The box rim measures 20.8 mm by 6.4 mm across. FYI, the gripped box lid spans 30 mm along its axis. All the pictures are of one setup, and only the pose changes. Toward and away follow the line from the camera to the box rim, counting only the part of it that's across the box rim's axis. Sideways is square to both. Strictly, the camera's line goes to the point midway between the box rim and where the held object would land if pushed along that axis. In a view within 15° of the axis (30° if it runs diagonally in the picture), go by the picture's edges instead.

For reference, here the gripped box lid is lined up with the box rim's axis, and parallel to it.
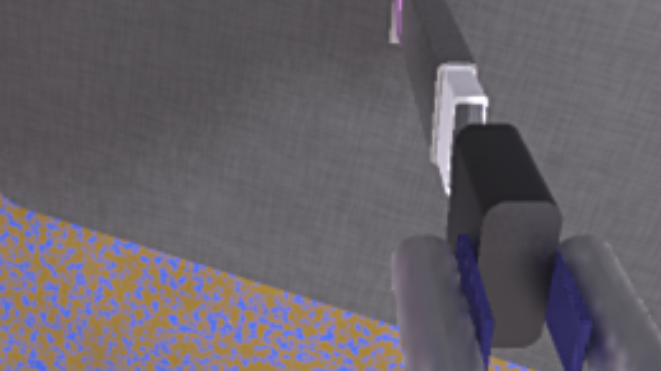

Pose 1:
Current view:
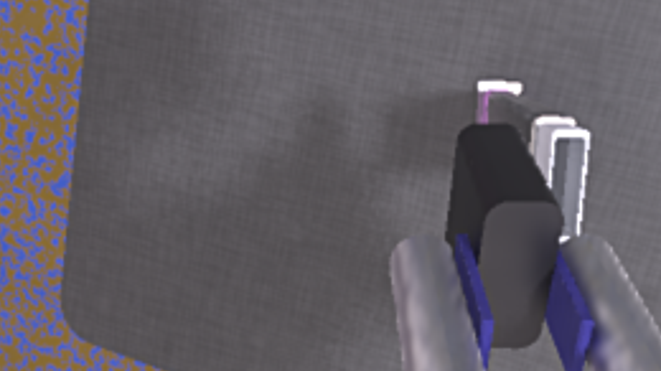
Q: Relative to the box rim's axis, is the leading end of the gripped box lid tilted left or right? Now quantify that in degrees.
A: 5 degrees left

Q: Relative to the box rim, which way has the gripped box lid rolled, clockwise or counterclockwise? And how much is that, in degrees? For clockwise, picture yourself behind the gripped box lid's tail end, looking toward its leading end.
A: 1 degree clockwise

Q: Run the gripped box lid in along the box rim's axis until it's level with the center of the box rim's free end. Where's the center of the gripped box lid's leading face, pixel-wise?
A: (479, 187)

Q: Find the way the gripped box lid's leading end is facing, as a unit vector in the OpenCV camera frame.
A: [0.00, -0.55, 0.83]
